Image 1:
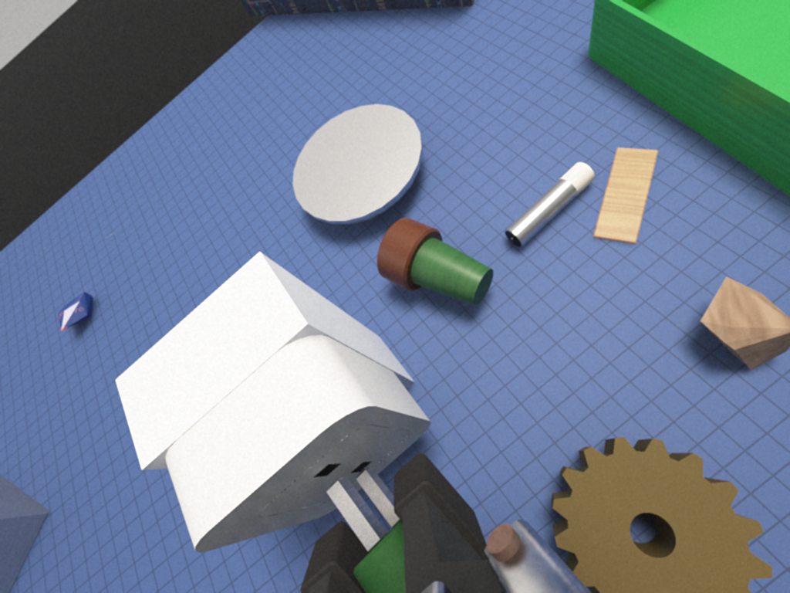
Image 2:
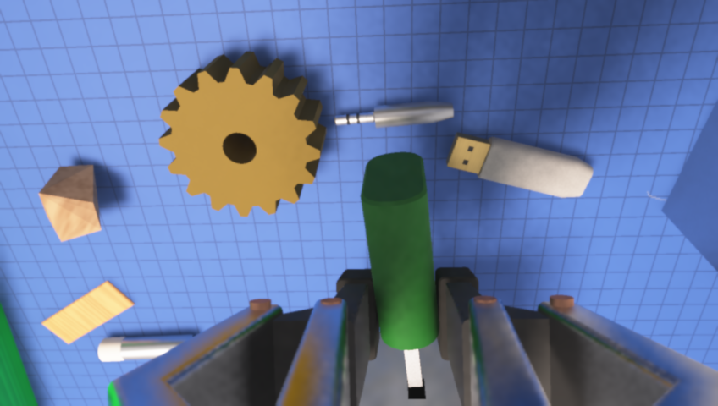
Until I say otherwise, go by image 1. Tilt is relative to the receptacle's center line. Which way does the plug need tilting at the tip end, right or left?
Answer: Right

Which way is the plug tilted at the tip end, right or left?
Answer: Left

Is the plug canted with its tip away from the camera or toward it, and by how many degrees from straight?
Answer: Tip toward the camera, 4.4°

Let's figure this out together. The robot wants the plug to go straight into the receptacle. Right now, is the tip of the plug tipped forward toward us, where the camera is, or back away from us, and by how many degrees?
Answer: Forward toward us, 4.4 degrees.
